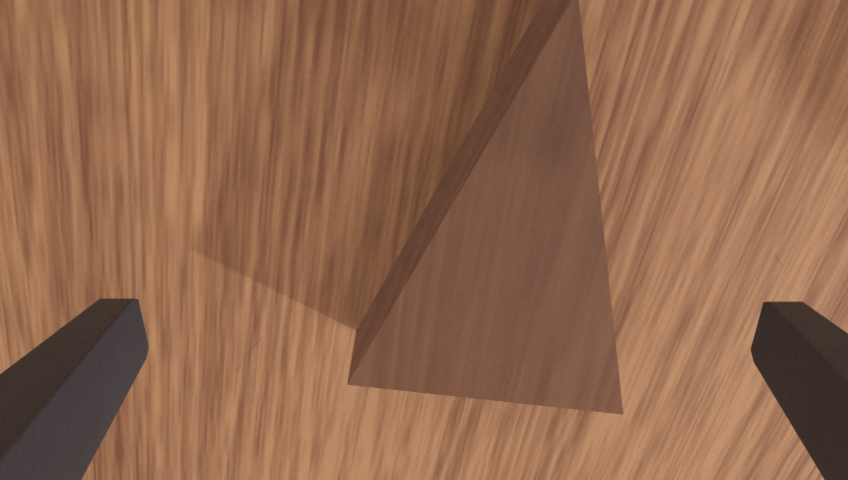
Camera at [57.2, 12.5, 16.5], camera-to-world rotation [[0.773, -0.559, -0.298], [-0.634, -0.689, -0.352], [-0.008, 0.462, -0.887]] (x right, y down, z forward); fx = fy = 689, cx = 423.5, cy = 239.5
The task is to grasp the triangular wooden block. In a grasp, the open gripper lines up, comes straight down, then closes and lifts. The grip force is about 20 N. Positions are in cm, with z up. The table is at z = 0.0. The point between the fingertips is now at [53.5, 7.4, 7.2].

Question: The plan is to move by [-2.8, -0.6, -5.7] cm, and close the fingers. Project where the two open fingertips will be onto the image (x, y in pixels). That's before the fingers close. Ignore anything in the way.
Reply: [174, 269] and [569, 271]

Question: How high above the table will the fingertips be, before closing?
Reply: 1.5 cm

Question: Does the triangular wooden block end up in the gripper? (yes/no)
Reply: no

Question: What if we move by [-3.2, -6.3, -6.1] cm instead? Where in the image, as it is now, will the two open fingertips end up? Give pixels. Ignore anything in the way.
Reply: [321, 401] and [667, 403]

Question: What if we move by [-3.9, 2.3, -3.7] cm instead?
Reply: [5, 253] and [466, 254]

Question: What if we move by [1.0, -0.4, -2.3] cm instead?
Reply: [239, 239] and [764, 241]
